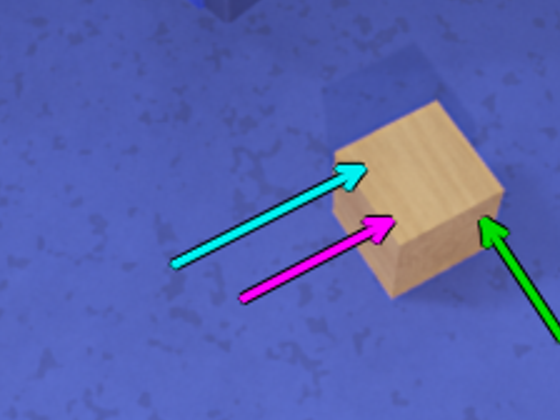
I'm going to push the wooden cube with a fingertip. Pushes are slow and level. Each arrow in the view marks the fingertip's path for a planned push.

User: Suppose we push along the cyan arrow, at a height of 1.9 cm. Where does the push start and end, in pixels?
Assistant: From (174, 264) to (361, 168)

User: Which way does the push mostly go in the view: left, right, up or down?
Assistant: right

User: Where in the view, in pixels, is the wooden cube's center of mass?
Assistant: (413, 201)

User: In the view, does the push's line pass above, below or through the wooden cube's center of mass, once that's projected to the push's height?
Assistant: Above it

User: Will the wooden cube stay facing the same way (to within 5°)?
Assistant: No.
